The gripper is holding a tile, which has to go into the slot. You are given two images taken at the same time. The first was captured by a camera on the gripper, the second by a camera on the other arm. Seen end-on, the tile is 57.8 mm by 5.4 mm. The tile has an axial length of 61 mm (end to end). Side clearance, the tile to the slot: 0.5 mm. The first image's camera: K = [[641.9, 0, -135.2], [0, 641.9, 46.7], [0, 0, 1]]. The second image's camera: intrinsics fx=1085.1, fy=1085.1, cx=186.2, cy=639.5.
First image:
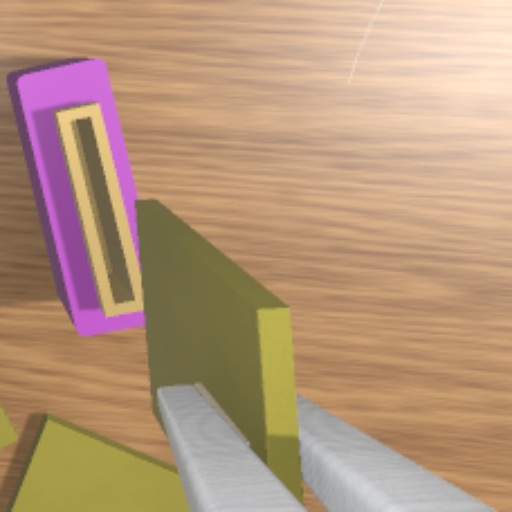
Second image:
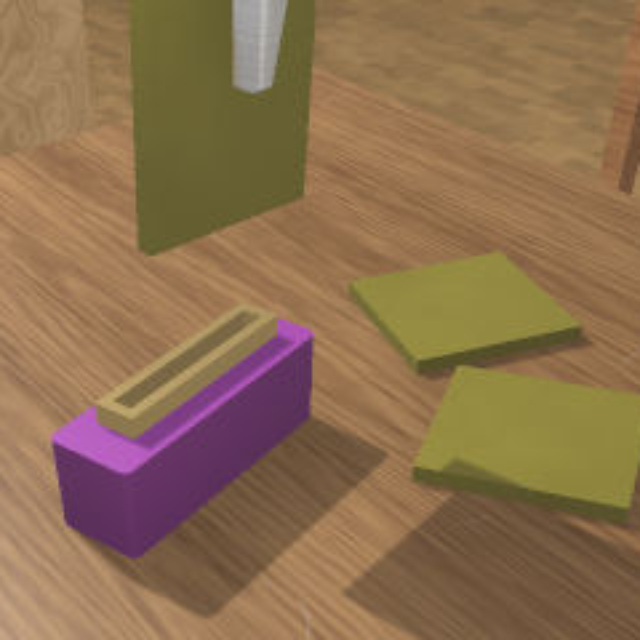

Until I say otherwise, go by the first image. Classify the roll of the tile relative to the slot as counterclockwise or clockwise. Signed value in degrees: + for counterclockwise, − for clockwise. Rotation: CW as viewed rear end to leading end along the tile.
-7
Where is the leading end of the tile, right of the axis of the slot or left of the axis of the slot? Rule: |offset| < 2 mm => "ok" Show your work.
Leading end at (153, 306), slot at (102, 210)
Gap along the axis ≈ 31.9 mm
Pushed straight in, it lands at (117, 265)
Its miss has a component of 15.4 px right
Scale that way ≈ 3.29 px/mm
Offset = 15.4 / 3.29 = 4.7 mm
Answer: Right
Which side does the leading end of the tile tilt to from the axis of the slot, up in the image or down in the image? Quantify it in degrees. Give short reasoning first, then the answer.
Leading end at (153, 306)
50 mm back along its center line: (252, 432)
If it were straight, that would be at (248, 414)
The difference has a component of 17.5 px down in the image
At about 5.36 px/mm, that's 17.5 / 5.36 = 3.3 mm
Its rear end leans asin(3.3 / 50) = 4° that way, so its leading end points up in the image
Answer: Up, 4 degrees
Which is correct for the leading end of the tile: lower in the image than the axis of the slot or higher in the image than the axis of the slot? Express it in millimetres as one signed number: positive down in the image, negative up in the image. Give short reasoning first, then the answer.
Leading end at (153, 306), slot at (102, 210)
Gap along the axis ≈ 31.9 mm
Pushed straight in, it lands at (117, 265)
Its miss has a component of 54.7 px down in the image
Scale that way ≈ 3.19 px/mm
Offset = 54.7 / 3.19 = 17.1 mm
Answer: 17.1
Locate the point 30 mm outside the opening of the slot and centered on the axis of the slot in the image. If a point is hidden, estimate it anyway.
(133, 238)
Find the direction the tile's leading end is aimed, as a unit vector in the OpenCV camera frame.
[0.08, -0.07, 0.99]
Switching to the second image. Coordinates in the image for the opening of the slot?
(190, 356)
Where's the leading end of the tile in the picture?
(224, 223)
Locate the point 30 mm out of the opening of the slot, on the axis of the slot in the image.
(185, 256)
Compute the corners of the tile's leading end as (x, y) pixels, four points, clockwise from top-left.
(138, 251), (289, 192), (303, 197), (151, 257)
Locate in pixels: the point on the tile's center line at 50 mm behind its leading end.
(228, 16)
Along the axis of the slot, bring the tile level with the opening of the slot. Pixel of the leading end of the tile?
(227, 329)
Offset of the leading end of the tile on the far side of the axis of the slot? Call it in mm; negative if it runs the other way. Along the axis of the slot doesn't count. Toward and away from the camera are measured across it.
14.1
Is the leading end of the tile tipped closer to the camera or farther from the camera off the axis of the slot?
Closer
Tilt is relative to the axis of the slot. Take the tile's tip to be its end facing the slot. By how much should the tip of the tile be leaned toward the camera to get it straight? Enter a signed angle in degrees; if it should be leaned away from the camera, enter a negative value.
-3°
